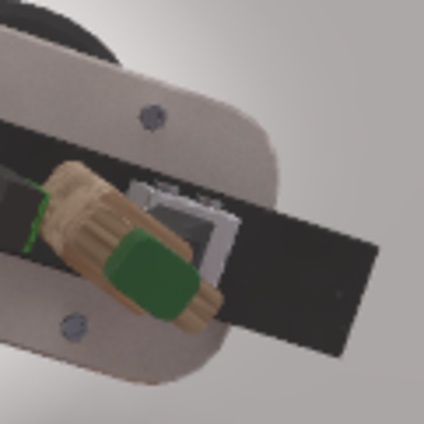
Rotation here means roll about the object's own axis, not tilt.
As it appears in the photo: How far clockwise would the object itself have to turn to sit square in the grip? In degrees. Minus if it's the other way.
-18
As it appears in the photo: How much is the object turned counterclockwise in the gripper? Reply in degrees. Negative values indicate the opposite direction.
-18
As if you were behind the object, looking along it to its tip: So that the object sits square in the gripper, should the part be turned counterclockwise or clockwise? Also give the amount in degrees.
Clockwise, 18°
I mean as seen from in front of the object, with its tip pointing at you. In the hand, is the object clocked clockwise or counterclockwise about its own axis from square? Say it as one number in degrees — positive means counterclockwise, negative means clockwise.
-18
